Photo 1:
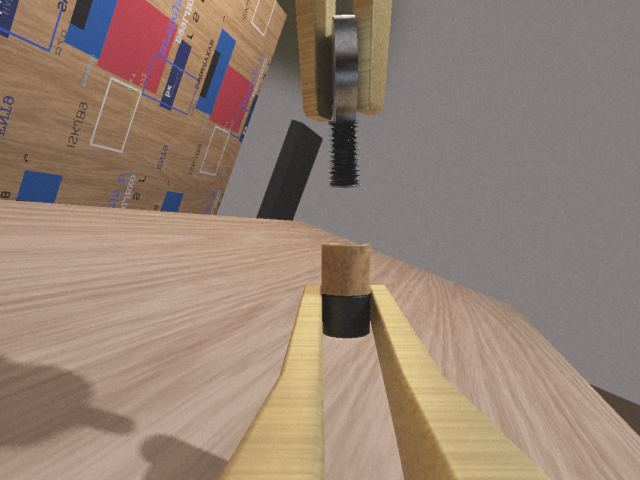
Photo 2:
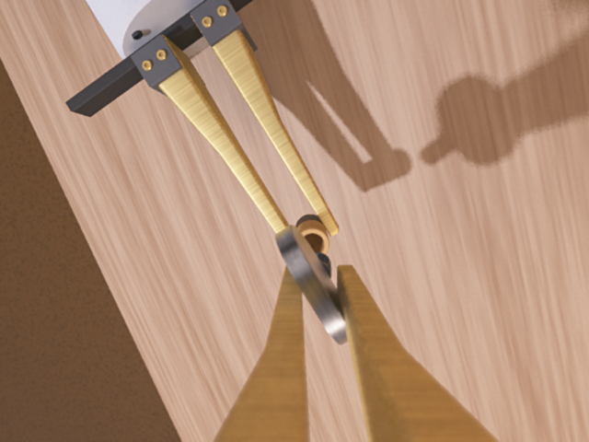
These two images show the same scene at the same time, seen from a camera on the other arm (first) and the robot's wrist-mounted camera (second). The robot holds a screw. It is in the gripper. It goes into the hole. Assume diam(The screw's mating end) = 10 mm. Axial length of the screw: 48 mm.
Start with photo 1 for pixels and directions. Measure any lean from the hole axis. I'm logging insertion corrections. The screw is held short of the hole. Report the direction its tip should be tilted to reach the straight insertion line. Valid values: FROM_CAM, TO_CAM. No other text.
TO_CAM

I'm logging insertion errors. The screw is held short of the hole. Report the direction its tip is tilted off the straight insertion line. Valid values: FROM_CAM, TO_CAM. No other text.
FROM_CAM

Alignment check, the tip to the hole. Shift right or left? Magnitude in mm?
0.5 mm right

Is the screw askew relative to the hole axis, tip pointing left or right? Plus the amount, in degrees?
1° right

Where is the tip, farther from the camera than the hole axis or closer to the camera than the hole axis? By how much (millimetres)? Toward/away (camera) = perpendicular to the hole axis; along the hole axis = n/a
2.9 mm farther
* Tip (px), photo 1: [344, 186]
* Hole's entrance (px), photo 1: [346, 243]
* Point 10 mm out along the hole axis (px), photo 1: [346, 210]
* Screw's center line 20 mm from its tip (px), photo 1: [343, 120]
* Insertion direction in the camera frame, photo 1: [0.00, 1.00, 0.02]
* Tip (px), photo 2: [318, 264]
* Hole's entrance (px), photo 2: [312, 245]
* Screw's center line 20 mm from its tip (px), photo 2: [317, 274]
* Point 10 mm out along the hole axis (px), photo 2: [313, 252]
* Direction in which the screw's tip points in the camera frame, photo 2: [0.07, -0.08, 0.99]
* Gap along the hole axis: 17.6 mm
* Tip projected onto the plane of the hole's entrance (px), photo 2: [316, 250]
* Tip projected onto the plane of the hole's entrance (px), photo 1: [344, 243]

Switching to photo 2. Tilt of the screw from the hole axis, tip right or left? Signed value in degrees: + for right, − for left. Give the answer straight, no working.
3

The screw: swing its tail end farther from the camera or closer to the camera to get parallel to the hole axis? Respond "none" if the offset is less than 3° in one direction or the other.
Farther
